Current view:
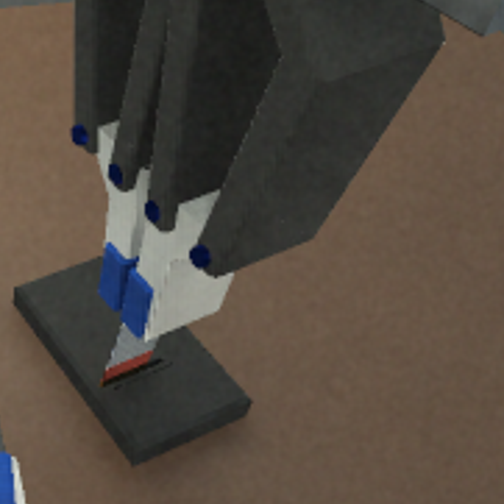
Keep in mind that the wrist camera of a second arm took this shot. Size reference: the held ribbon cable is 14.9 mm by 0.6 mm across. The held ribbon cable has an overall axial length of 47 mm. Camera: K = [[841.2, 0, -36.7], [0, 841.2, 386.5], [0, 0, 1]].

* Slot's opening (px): [139, 369]
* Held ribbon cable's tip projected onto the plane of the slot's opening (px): [122, 378]
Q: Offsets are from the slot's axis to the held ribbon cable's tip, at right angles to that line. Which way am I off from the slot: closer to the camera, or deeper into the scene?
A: Closer to the camera.
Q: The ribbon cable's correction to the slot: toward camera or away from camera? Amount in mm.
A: Away from camera, 4.8 mm.
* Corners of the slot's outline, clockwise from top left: [114, 376], [161, 357], [164, 361], [117, 380]
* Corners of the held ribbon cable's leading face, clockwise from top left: [99, 386], [143, 367], [144, 369], [100, 388]
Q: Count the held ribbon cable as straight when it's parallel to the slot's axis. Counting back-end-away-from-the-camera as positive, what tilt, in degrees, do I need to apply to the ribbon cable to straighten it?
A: 5 degrees
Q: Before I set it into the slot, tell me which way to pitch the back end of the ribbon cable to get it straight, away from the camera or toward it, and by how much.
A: Away from the camera by 5°
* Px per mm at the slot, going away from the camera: 2.7
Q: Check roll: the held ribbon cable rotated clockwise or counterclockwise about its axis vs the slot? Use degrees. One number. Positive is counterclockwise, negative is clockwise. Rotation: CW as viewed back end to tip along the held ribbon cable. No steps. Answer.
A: 1
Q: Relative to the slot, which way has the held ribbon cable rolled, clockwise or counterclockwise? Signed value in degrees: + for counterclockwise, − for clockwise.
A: 1
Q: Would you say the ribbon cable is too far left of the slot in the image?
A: Yes
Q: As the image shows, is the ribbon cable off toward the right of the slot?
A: No
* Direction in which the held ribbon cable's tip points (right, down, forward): [-0.05, 0.52, 0.85]
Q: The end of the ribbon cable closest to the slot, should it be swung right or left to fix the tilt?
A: It should be swung right.
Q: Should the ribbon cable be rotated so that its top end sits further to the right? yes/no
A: no
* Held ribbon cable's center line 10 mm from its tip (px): [130, 358]
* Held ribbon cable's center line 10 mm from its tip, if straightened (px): [127, 355]
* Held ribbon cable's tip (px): [122, 378]
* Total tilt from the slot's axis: 8 degrees
